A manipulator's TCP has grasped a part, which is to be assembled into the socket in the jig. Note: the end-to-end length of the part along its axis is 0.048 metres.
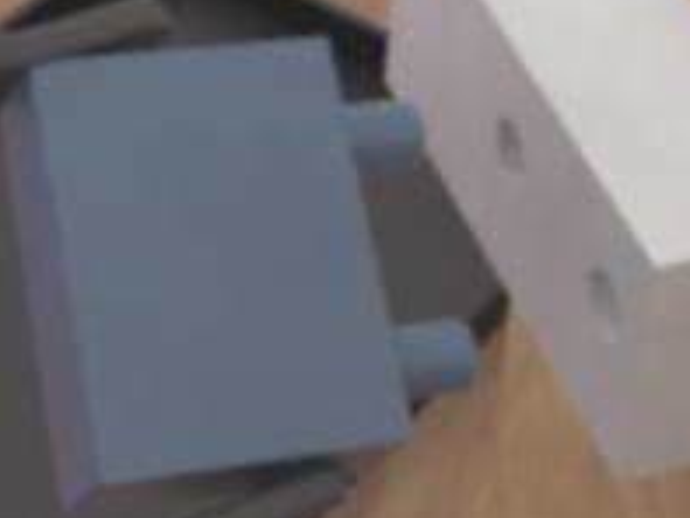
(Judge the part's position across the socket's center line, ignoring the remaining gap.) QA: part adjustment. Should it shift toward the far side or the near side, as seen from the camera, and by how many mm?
Far side, 2.4 mm
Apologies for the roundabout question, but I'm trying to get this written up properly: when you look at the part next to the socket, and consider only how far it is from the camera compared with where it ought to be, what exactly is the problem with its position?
It's too close to the camera
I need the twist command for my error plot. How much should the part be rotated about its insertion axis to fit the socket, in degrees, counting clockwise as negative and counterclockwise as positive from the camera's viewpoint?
30°
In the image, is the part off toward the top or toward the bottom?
Top
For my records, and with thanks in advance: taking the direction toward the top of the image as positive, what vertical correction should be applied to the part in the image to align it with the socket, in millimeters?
-1.0 mm
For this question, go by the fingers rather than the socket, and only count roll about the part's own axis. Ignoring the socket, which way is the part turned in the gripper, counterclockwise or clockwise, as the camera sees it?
It's turned counterclockwise in the gripper.
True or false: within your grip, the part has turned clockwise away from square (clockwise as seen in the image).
False
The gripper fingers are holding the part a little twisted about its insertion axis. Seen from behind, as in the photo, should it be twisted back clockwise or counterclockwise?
Clockwise
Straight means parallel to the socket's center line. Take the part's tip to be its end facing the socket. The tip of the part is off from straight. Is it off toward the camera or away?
away
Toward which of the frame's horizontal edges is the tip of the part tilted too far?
Toward the bottom edge
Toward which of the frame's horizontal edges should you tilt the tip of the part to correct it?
Toward the top edge
